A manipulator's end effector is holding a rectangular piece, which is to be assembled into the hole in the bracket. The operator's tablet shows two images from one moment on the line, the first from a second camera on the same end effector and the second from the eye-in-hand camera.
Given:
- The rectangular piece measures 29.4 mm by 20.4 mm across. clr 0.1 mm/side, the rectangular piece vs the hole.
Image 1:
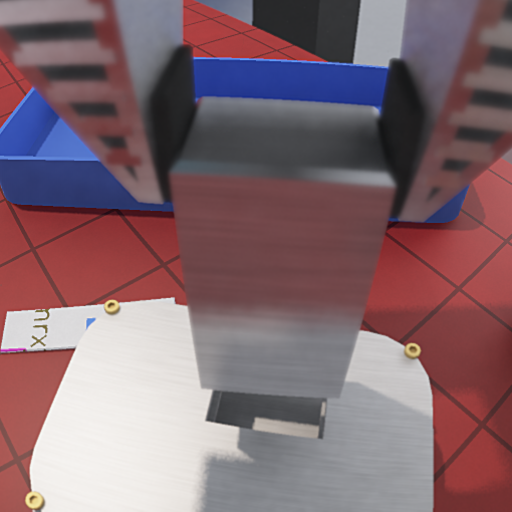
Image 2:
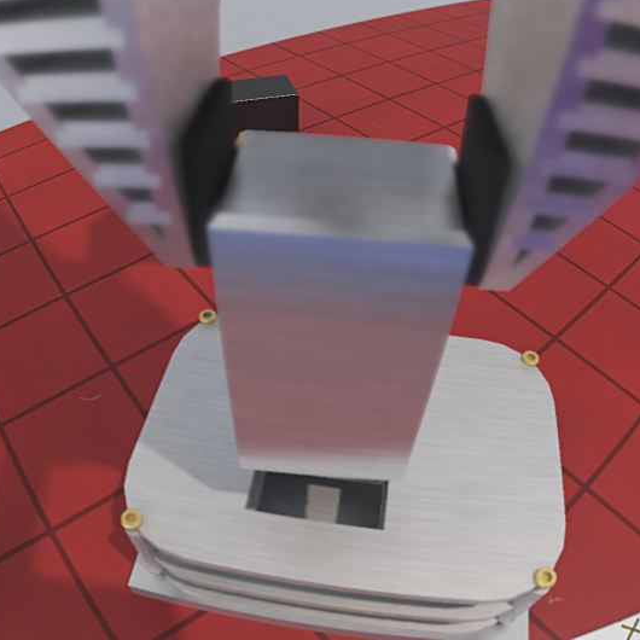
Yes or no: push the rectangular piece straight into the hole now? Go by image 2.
No. Turn the rectangular piece 5 degrees clockwise, as seen from its upper end. Then guide it straight in.
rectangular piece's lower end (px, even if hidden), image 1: (272, 357)
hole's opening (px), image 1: (269, 395)
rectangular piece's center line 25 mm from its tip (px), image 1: (277, 285)
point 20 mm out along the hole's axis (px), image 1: (273, 356)
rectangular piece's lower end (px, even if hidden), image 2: (324, 431)
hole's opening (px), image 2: (321, 478)
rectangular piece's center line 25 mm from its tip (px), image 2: (331, 350)
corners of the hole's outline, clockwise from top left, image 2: (264, 430), (392, 448), (384, 530), (244, 509)
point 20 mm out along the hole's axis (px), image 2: (324, 429)
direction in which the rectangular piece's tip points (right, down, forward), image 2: [-0.03, 0.71, 0.70]
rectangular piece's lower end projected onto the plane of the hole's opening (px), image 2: (321, 478)
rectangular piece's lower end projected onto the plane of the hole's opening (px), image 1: (269, 395)
